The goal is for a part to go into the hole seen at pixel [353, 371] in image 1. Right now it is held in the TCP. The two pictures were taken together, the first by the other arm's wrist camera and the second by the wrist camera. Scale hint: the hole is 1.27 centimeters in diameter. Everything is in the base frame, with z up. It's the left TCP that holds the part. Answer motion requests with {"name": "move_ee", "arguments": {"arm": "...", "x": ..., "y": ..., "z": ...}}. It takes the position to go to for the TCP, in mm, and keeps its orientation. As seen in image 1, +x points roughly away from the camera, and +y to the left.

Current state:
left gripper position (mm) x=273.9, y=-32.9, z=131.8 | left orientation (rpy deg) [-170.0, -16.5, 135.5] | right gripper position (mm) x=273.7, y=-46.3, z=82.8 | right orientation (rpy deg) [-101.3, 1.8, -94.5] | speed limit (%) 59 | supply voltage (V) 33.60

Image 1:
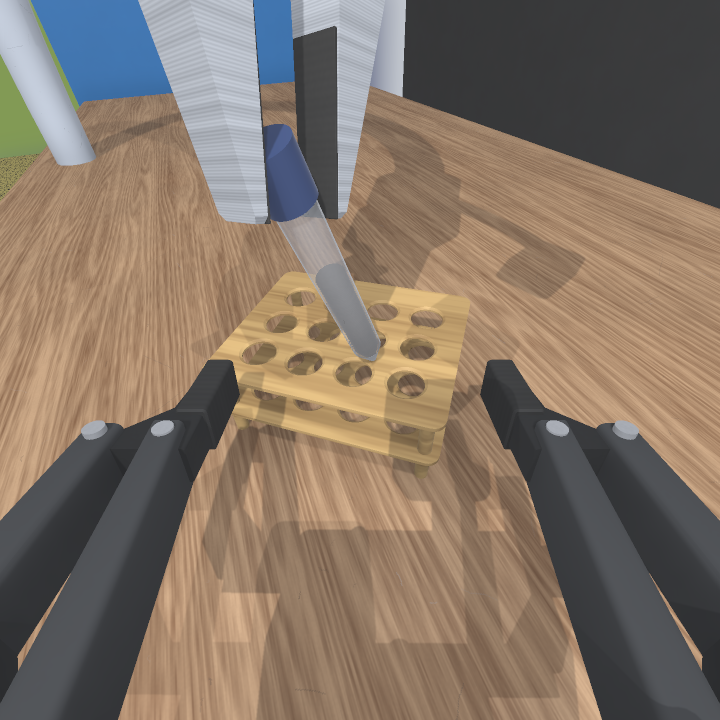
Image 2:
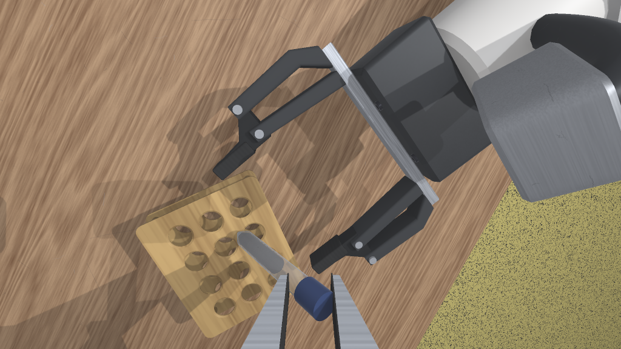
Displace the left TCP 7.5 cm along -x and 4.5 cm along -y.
{"name": "move_ee", "arguments": {"arm": "left", "x": 198.9, "y": -77.9, "z": 131.8}}
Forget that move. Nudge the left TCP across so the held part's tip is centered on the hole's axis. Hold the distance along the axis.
{"name": "move_ee", "arguments": {"arm": "left", "x": 268.6, "y": -25.6, "z": 131.8}}
